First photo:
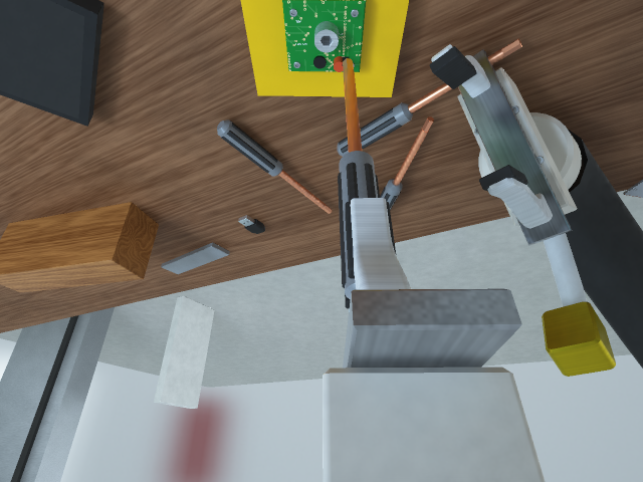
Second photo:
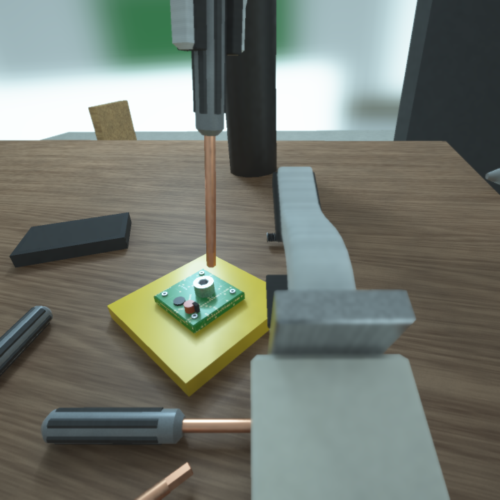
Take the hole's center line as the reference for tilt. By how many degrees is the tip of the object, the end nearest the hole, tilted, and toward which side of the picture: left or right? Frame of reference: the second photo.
6.5° to the left
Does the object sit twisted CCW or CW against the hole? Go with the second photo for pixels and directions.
It sits twisted 12.3° CW.
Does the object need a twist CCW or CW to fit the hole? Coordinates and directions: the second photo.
It needs a 12.3° twist CCW.
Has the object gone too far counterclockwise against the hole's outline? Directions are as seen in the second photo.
No
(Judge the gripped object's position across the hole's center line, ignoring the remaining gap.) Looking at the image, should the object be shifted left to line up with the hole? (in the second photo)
Yes
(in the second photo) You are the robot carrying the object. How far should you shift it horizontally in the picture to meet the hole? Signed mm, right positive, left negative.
-6.3 mm
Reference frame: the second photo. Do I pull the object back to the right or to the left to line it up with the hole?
left
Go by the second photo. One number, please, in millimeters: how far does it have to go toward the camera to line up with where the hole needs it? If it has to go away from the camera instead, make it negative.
-9.8 mm
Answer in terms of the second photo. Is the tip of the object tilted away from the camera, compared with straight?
No
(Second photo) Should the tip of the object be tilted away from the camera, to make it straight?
Yes
